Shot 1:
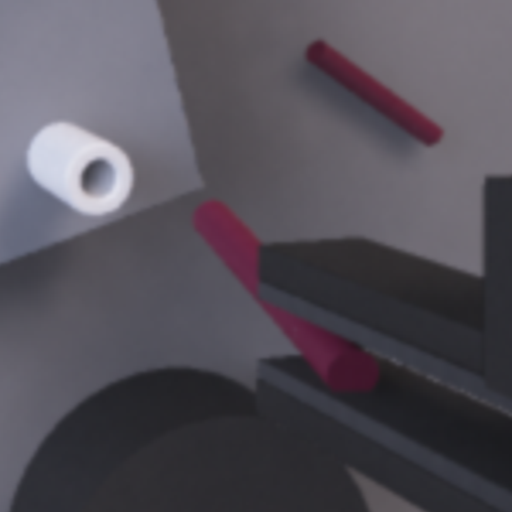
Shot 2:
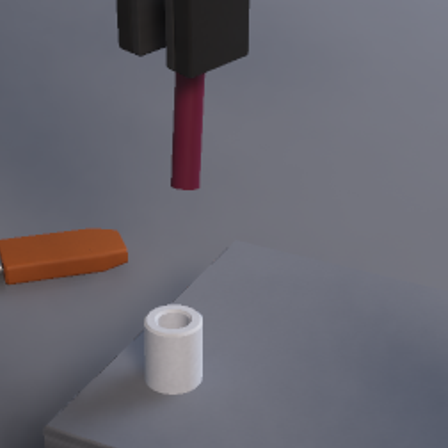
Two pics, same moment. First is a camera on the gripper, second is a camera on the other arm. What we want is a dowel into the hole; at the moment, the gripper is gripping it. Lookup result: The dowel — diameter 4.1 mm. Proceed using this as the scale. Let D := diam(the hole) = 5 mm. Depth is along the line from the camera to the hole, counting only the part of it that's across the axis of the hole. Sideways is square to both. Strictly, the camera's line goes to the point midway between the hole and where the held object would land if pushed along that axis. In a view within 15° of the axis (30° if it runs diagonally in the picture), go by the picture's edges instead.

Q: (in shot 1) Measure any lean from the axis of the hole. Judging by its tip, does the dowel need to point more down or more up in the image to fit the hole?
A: down

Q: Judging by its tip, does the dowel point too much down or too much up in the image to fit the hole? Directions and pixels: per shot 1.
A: up

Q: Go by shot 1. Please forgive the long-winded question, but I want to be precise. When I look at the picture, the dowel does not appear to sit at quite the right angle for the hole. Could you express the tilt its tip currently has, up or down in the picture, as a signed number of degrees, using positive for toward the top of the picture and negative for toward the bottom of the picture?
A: +11°

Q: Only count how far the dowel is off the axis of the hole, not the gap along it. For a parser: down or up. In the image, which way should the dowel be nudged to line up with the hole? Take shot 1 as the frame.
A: down

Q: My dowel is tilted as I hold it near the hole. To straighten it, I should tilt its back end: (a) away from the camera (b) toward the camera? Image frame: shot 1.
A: a

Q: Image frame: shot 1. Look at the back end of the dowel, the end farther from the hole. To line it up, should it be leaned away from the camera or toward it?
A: Away

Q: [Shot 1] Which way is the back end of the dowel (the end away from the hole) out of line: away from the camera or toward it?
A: Toward it
